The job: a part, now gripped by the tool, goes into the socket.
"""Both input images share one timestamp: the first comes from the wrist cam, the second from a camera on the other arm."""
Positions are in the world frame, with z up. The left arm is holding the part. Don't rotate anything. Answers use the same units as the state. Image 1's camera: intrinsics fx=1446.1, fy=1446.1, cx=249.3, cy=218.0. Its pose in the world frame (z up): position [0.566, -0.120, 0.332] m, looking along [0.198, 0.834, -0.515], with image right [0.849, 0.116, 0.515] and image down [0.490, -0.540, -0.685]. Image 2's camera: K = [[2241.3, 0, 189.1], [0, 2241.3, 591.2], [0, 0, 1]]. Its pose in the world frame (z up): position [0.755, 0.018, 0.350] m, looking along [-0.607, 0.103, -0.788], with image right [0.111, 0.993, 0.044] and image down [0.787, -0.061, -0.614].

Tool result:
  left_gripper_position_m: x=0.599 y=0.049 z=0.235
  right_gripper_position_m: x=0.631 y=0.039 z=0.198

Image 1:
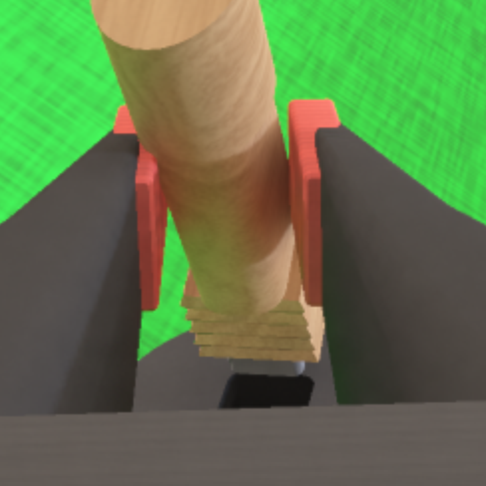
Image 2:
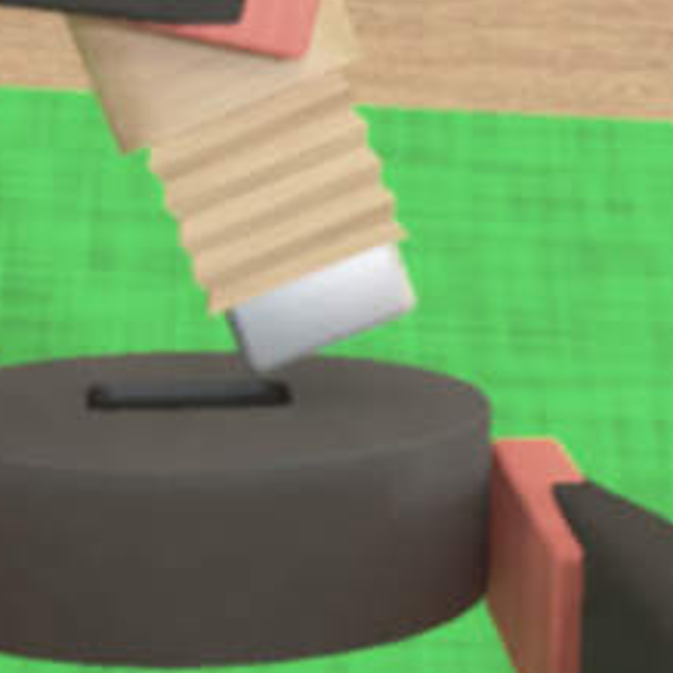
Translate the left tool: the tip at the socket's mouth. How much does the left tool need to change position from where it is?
x=0.002 y=-0.012 z=-0.005
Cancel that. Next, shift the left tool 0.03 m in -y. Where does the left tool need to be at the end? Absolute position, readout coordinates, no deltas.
x=0.599 y=0.019 z=0.235
